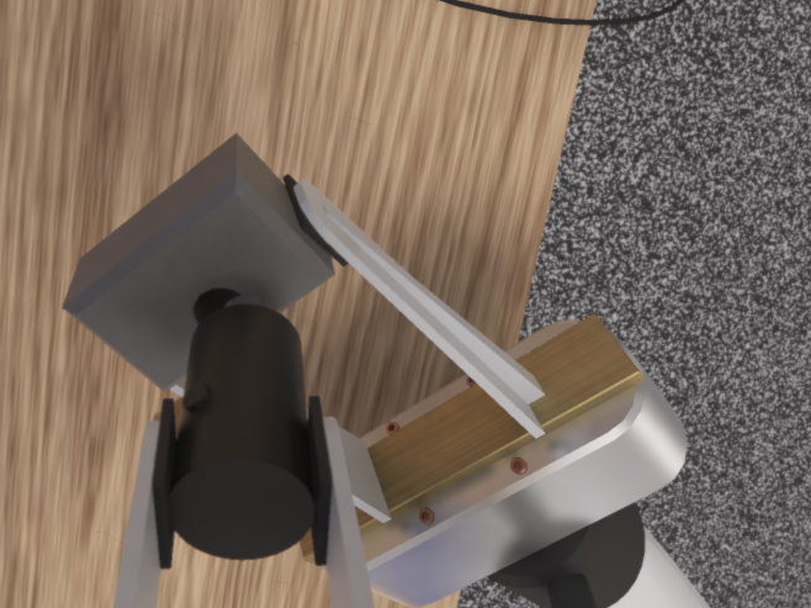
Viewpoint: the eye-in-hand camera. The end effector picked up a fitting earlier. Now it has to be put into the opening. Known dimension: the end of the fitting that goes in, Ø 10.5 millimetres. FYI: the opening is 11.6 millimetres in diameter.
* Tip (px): (247, 314)
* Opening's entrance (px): (220, 312)
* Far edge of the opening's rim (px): (220, 333)
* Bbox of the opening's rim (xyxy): [193, 289, 247, 333]
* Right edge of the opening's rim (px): (247, 311)
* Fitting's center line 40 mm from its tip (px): (242, 465)
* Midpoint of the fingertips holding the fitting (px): (241, 437)
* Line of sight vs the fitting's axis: 36.7°
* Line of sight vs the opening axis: 36.6°
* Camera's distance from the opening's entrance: 14.9 cm
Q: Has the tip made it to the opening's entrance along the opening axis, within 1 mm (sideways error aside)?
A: Yes
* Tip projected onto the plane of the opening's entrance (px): (247, 311)
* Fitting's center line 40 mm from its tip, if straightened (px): (251, 465)
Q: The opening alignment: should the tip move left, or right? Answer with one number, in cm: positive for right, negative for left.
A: -0.6
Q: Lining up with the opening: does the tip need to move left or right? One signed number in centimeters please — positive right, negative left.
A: -0.6
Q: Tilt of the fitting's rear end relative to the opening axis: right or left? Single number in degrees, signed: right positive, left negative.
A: -2.1
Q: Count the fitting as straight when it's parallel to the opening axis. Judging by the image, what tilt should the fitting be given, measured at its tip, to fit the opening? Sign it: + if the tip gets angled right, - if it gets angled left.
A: -2.1°
